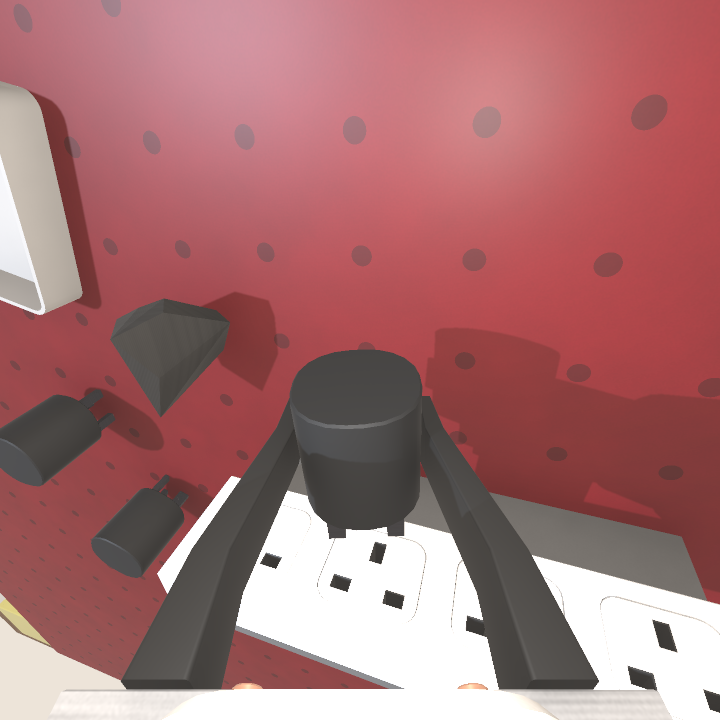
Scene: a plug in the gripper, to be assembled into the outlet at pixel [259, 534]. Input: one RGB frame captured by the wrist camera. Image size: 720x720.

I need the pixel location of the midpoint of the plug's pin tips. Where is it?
[366, 512]
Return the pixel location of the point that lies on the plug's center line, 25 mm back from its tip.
[362, 468]
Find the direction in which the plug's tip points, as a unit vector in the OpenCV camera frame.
[0.06, 0.85, 0.52]
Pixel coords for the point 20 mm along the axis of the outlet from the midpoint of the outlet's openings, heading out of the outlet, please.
[252, 505]
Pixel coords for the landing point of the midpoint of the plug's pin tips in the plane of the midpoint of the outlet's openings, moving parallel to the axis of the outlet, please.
[366, 549]
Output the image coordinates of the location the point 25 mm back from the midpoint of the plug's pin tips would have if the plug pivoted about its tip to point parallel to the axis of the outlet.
[366, 468]
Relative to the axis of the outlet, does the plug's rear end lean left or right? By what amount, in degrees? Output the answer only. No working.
2.6° left
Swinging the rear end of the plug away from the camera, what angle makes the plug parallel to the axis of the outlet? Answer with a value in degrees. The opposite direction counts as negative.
-1.3
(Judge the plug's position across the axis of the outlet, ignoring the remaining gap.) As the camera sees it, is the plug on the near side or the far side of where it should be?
the near side
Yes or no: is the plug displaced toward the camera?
Yes
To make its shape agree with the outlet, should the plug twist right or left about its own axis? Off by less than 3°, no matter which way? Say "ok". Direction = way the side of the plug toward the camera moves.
left
